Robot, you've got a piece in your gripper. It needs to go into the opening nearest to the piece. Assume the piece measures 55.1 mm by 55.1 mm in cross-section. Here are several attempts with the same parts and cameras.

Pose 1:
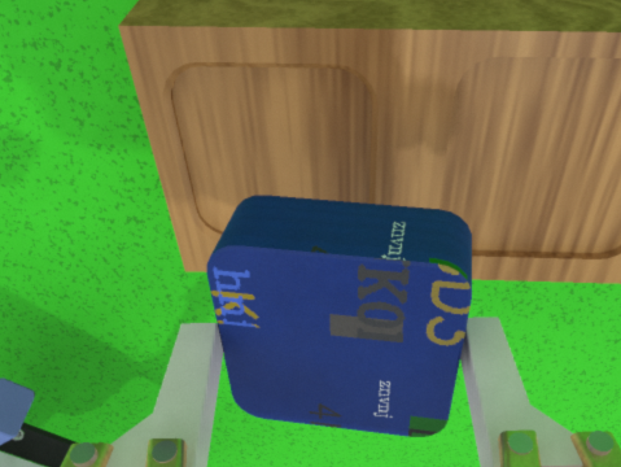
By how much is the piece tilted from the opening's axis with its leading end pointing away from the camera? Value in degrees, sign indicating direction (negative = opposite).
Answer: +2
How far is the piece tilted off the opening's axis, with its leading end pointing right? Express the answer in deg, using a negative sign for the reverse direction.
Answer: +6
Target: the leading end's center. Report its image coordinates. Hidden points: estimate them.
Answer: [350, 297]
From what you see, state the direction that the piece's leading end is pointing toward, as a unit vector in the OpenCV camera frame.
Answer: [0.15, -0.70, 0.70]

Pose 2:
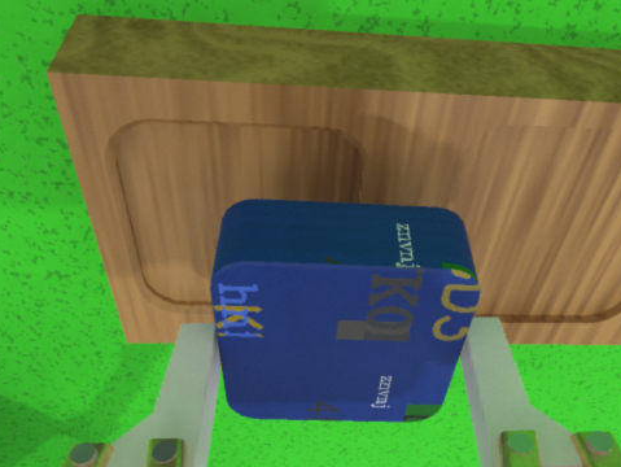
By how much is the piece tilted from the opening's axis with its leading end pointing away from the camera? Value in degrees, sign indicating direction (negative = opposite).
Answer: 0
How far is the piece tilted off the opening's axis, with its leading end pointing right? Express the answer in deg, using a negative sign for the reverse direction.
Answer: +3
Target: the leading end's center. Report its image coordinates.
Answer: [339, 292]
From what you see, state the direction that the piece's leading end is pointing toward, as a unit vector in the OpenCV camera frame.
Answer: [-0.02, -0.77, 0.64]

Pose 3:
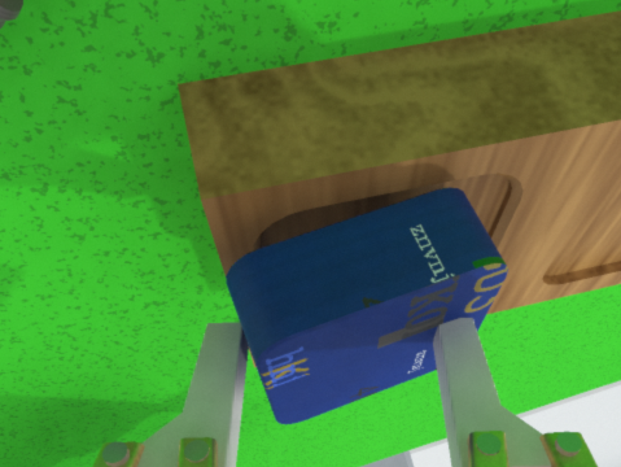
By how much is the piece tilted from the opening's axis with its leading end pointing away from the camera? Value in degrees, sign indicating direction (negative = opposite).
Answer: -1
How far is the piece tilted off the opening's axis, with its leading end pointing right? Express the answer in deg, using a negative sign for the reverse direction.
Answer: -7
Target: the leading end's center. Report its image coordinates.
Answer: [347, 283]
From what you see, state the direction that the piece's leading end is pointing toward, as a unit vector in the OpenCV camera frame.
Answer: [-0.38, -0.86, 0.36]

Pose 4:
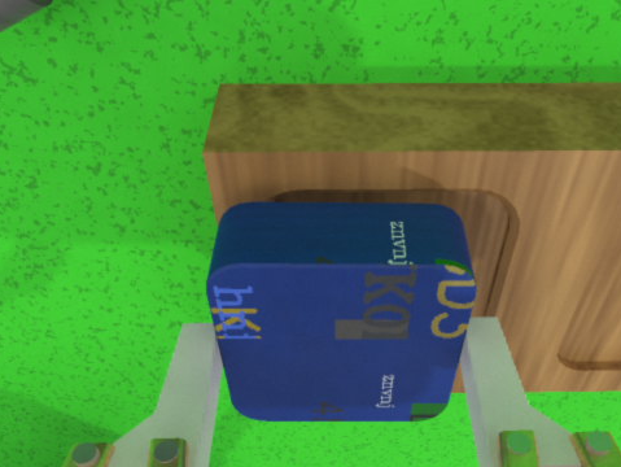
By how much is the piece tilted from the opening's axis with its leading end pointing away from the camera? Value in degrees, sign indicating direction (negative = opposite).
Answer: 0
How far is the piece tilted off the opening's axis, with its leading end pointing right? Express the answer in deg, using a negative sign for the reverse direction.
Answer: +1
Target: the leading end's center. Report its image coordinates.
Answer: [340, 292]
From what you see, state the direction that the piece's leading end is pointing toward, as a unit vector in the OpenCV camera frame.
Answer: [-0.01, -0.76, 0.65]

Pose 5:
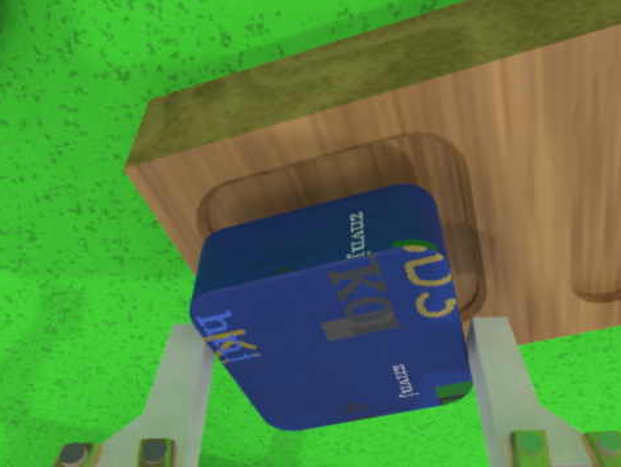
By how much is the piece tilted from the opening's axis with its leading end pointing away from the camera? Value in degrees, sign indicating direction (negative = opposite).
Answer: 0
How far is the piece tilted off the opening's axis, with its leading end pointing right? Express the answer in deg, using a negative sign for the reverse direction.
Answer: 0
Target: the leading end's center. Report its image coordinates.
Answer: [341, 292]
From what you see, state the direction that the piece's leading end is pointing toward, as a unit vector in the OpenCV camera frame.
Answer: [-0.02, -0.77, 0.64]
